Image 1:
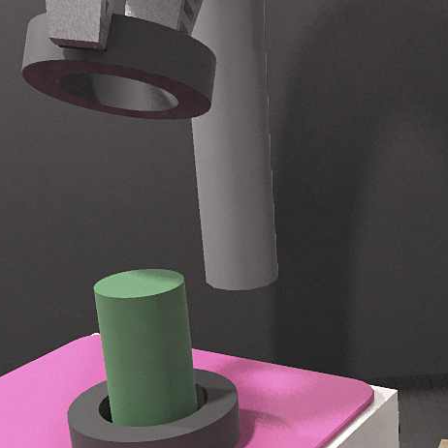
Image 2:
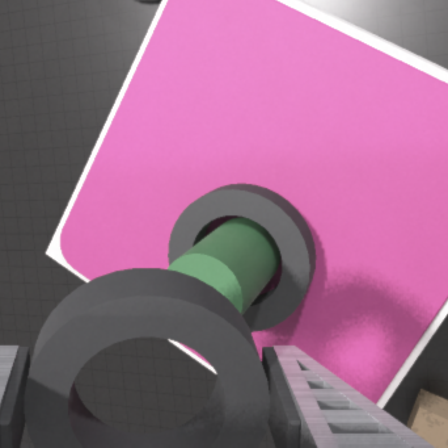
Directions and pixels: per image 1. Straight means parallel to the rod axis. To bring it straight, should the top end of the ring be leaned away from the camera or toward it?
Lean it 22.0 degrees toward the camera.
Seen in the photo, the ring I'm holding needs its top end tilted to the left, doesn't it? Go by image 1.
Yes
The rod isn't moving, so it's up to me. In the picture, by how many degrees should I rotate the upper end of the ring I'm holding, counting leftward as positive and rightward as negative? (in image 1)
13.8°
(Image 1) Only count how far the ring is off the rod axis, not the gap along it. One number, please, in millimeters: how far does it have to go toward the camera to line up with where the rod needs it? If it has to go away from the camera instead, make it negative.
+4.5 mm
